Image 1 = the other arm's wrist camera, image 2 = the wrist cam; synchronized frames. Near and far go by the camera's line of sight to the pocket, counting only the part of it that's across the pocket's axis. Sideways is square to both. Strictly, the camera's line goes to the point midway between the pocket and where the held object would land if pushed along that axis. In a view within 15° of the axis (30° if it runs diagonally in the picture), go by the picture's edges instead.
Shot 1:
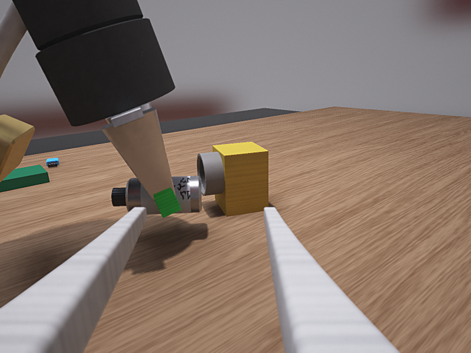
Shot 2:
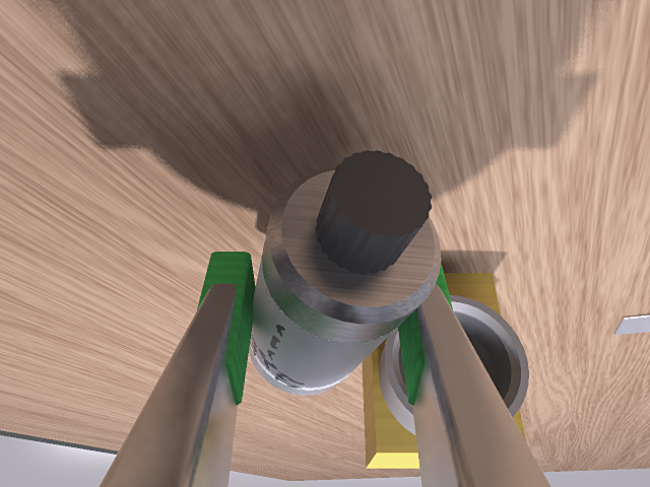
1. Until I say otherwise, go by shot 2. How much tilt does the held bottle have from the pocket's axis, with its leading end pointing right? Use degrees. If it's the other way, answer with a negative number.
-12
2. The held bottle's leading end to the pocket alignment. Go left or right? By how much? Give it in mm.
41 mm right
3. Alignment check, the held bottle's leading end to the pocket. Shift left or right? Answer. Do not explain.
Right
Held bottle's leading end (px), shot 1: (201,194)
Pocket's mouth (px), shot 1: (201,174)
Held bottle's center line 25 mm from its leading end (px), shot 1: (170,195)
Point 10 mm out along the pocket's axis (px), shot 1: (190,176)
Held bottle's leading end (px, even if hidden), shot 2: (302,339)
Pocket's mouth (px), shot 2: (456,360)
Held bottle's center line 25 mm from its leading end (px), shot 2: (321,305)
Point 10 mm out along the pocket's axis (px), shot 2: (465,348)
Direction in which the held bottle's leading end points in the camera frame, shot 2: [-0.20, 0.48, 0.86]
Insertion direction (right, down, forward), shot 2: [0.00, 0.51, 0.86]
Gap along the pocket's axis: 9 mm
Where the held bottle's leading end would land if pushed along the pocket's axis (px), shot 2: (303,350)
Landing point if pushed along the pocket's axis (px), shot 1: (212,192)
